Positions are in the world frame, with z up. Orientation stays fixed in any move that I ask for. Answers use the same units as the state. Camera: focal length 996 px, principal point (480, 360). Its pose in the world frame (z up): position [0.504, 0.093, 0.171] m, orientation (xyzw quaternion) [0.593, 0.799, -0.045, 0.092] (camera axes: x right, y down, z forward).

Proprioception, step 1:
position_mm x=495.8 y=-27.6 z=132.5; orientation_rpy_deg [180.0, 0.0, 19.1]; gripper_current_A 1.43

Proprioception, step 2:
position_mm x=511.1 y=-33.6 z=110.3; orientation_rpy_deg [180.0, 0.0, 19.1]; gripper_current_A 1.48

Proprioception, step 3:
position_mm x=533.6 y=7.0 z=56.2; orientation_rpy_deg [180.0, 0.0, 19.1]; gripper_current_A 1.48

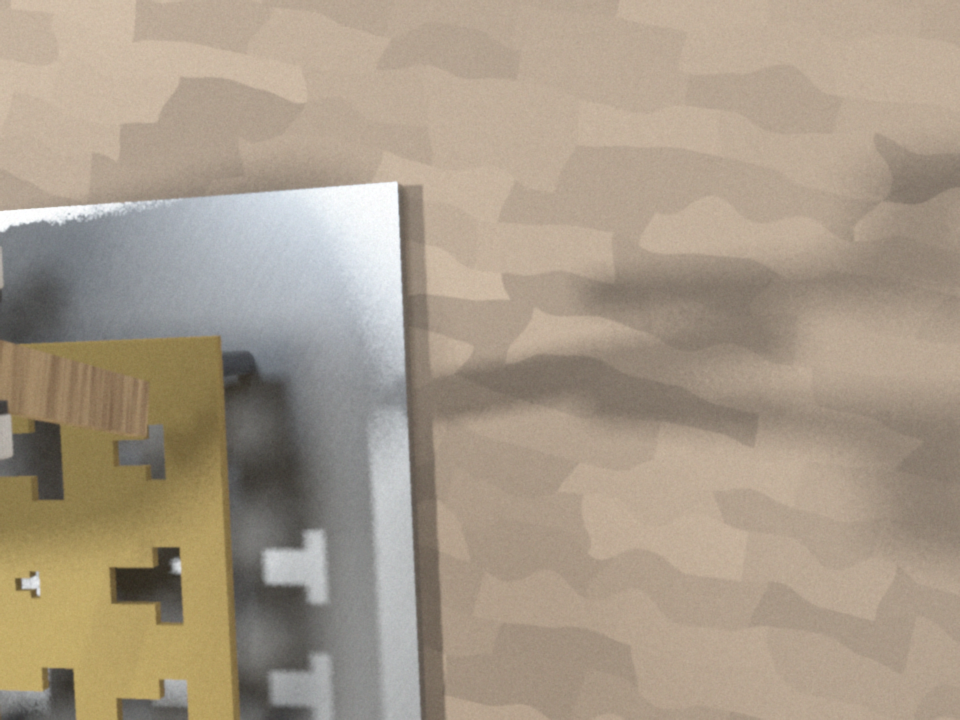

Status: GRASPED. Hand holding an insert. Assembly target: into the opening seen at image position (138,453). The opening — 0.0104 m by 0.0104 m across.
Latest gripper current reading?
1.48 A
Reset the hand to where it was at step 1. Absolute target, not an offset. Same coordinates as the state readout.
x=495.8 y=-27.6 z=132.5
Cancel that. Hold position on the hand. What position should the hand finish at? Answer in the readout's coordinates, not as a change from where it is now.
x=533.6 y=7.0 z=56.2
